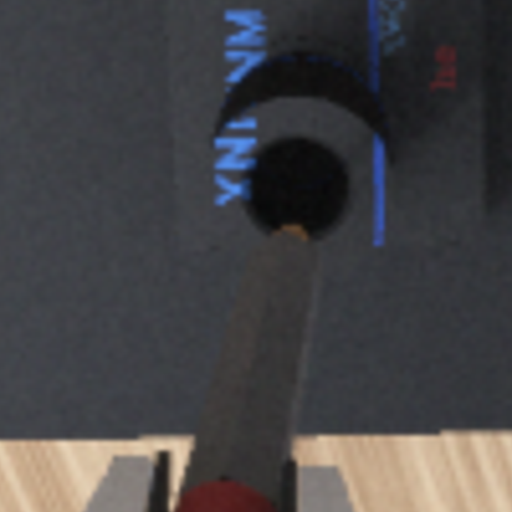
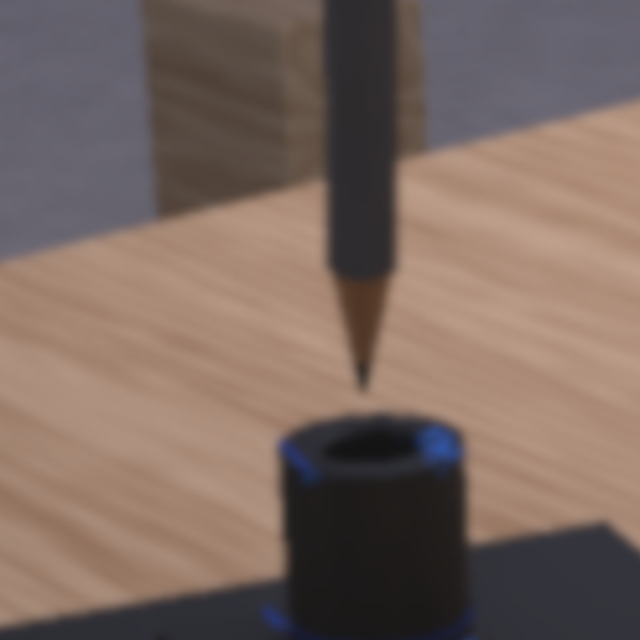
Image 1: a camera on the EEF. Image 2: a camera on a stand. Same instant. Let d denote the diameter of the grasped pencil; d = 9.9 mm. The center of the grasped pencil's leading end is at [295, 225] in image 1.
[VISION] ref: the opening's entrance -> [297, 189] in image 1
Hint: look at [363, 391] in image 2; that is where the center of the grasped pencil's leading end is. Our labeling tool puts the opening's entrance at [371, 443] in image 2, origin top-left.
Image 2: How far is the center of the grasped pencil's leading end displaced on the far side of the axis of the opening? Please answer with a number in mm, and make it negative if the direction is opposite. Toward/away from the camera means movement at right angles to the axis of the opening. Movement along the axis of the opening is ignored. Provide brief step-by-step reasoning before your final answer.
Image 2: leading end at [363, 391], opening at [371, 443]
Image 1: leading end at [295, 225], opening at [297, 189]
Let g be the gap along the axis, d the offset away from image 2's camera, and s the offset to the right in image 2
s ≈ -0.7 mm
In image 2 it looks 7.2 mm out along the axis: 0.94 g + 0.34 d = 7.2
In image 1 it looks 4.7 mm out along the axis: 0.29 g + 0.94 d - 0.19 s = 4.7
Solving: g = 6.6 mm, d = 2.8 mm
Answer: 2.8
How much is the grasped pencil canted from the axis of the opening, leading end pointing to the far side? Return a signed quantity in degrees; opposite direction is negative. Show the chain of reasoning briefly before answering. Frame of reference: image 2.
If it were straight, the grasped pencil would be seen about 71° from end-on
It's seen about 71° from end-on
Its tail end leans 71 - 71 = 0°
Answer: 0
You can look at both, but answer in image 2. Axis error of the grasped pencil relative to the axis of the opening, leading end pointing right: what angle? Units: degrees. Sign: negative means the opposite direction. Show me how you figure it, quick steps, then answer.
Leading end at [363, 391]
50 mm back along its center line: [360, 28]
If it were straight, that would be at [344, 30]
The difference has a component of 15.8 px right
At about 7.63 px/mm, that's 15.8 / 7.63 = 2.1 mm
Its tail end leans asin(2.1 / 50) = 2° that way, so its leading end points left
Answer: -2
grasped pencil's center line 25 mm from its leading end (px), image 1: [280, 289]
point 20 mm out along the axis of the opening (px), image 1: [293, 236]
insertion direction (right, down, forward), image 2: [0.03, 0.92, 0.40]
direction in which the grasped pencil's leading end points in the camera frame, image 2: [-0.01, 0.92, 0.39]
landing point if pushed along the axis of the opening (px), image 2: [365, 437]
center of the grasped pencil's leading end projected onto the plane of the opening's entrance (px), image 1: [296, 210]
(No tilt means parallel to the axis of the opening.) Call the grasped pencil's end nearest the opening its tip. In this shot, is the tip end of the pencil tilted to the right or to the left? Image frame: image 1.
It's tilted to the right.
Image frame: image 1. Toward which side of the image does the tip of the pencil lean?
Right
